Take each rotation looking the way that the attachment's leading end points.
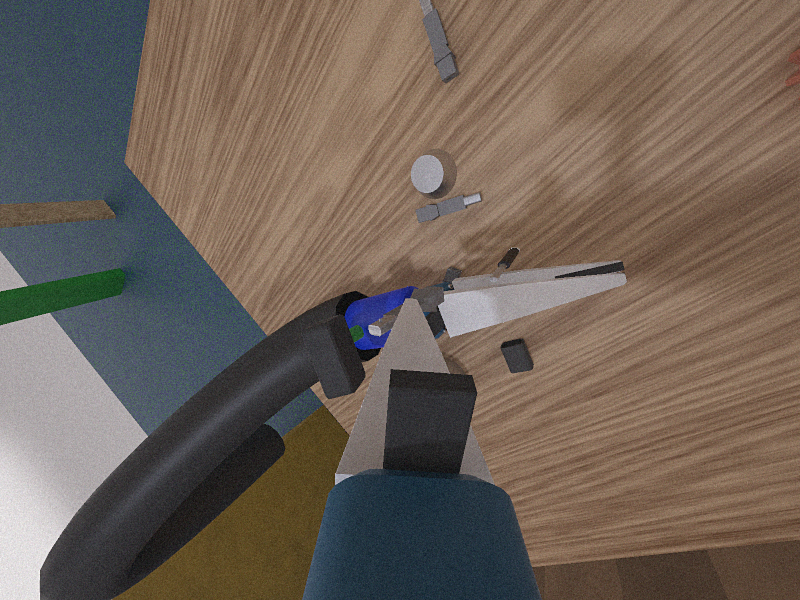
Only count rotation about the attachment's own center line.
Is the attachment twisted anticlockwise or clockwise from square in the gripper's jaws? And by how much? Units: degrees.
Anticlockwise, 13°
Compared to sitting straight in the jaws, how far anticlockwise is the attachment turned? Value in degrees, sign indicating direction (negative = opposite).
13
